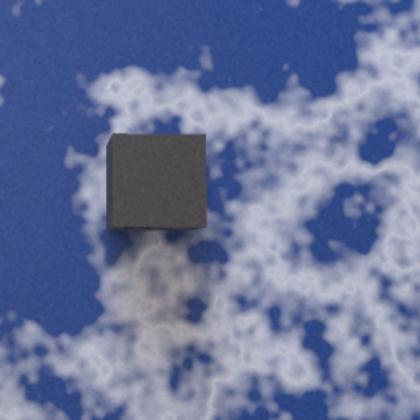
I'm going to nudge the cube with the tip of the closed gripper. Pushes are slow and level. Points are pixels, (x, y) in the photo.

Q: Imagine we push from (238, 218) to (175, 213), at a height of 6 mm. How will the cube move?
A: It slides, and turns clockwise by about 30° (seen from above).
